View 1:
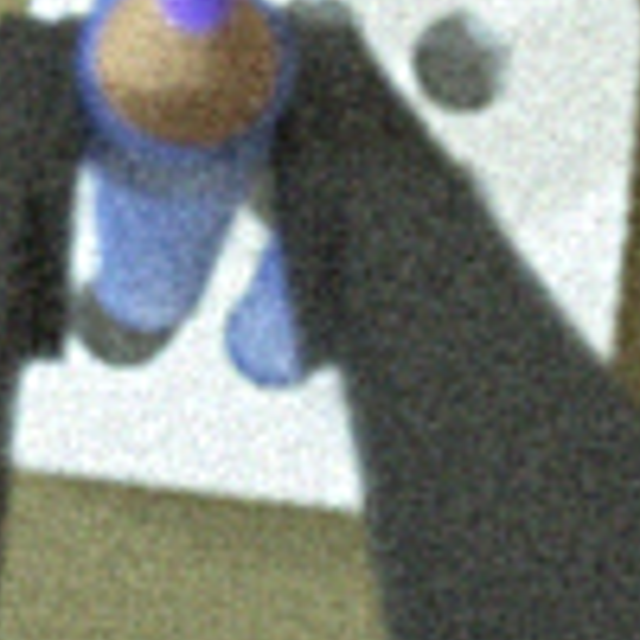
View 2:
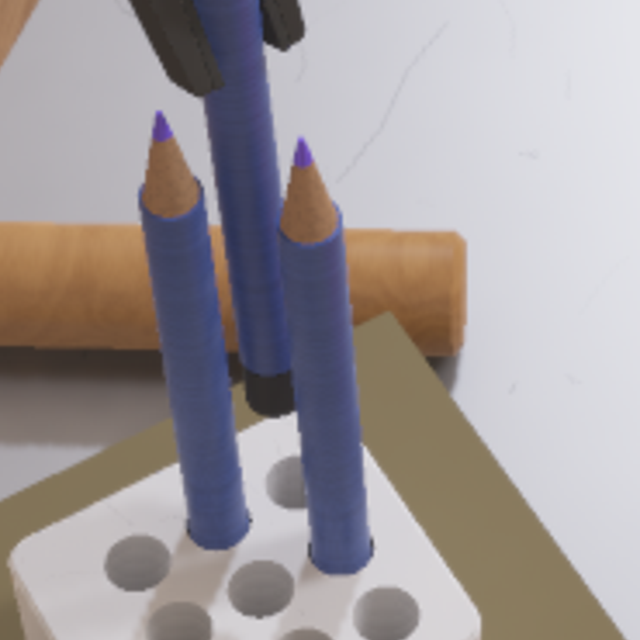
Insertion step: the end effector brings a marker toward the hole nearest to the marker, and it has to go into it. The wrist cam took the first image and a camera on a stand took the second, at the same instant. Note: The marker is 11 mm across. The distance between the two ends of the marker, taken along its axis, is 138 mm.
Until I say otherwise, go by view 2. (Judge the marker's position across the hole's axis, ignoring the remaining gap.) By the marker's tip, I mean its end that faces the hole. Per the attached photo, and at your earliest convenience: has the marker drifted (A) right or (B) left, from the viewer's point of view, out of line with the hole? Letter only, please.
B

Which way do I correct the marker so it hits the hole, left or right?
right

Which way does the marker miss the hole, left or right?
left

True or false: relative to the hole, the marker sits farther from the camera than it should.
False

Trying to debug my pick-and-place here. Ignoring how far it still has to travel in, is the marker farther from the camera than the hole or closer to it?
Closer

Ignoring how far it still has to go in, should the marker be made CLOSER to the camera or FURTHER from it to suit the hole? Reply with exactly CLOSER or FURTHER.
FURTHER
